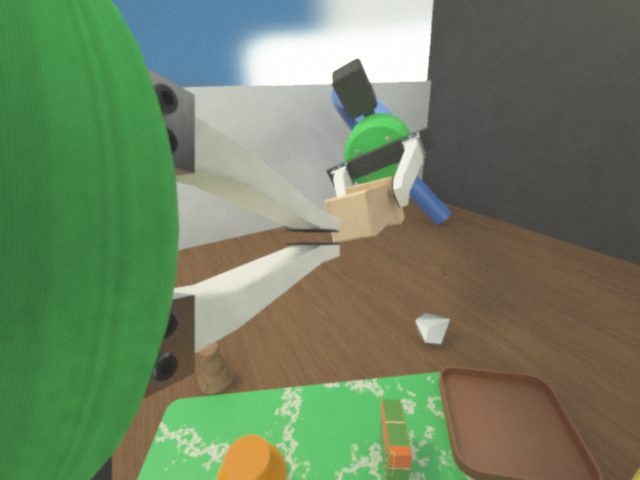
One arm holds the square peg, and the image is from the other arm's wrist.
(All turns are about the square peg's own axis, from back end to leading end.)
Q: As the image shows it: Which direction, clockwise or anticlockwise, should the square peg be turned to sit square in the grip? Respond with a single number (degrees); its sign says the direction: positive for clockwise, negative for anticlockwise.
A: -7
